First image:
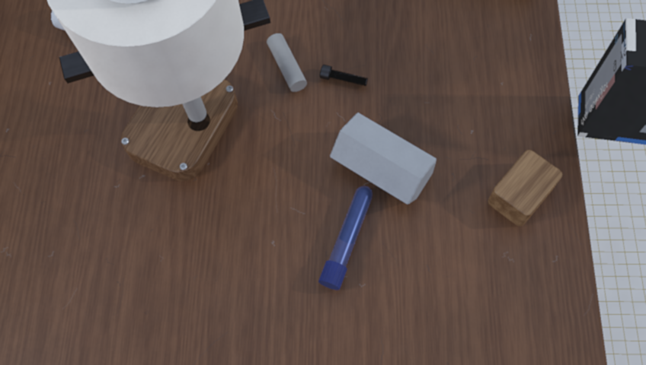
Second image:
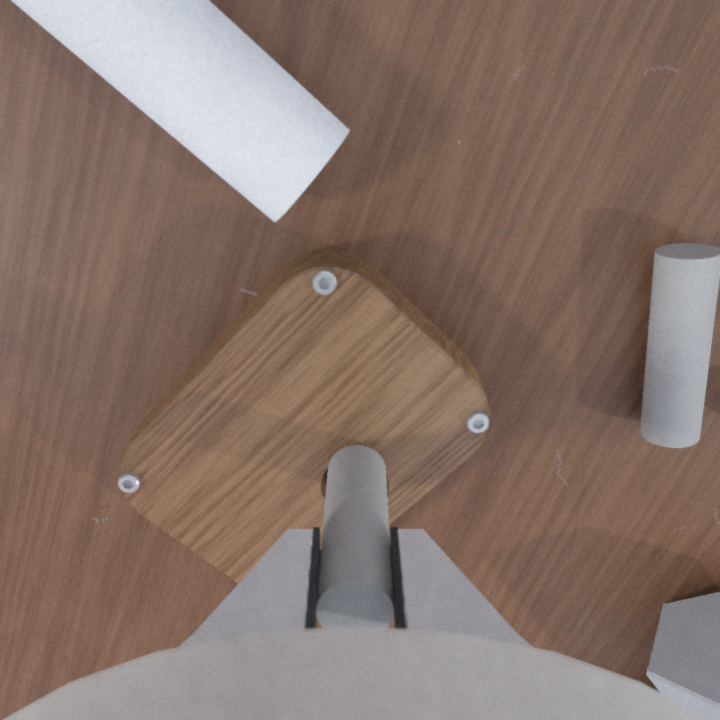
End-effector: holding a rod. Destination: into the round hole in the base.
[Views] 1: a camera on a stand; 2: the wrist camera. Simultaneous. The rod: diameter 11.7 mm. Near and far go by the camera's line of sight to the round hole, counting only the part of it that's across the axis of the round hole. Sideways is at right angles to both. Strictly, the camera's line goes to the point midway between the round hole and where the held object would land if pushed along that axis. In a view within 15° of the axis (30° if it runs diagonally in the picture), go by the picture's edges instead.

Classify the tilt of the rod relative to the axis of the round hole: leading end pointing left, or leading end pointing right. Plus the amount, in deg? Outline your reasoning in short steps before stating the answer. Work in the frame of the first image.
Leading end at (197, 113)
10 mm back along its center line: (193, 105)
If it were straight, that would be at (193, 105)
The difference has a component of 0.1 px left
At about 1.66 px/mm, that's 0.1 / 1.66 = 0.1 mm
Its rear end leans asin(0.1 / 10) = 1° that way, so its leading end points right
Answer: right, 1°

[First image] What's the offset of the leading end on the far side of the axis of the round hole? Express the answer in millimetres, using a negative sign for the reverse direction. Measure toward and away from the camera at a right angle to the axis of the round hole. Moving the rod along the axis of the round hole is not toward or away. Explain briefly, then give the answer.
The first image: leading end at (197, 113), round hole at (198, 121)
The second image: leading end at (356, 470), round hole at (354, 486)
Let g be the gap along the axis, d the offset away from the first image's camera, and s the offset to the right in the first image
s ≈ 0.8 mm
In the first image it looks 4.6 mm out along the axis: 0.5 g + 0.86 d = 4.6
In the second image it looks -3.3 mm out along the axis: 0.55 g - 0.83 d - 0.07 s = -3.3
Solving: g = 1.2 mm, d = 4.7 mm
Answer: 4.7

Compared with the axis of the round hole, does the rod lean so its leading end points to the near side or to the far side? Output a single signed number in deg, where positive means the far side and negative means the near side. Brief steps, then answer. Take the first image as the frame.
If it were straight, the rod would be seen about 31° from end-on
It's seen about 31° from end-on
Its rear end leans 31 - 31 = 0°
Answer: 0

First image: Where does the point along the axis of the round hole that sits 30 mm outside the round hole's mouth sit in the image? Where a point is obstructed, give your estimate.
(188, 96)

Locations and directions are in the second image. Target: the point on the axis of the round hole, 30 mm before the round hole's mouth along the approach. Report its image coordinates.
(354, 586)

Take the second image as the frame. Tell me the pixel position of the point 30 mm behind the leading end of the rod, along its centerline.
(355, 568)

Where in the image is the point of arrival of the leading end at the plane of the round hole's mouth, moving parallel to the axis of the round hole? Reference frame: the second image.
(356, 467)

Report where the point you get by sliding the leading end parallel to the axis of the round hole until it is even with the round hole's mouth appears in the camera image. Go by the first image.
(197, 114)
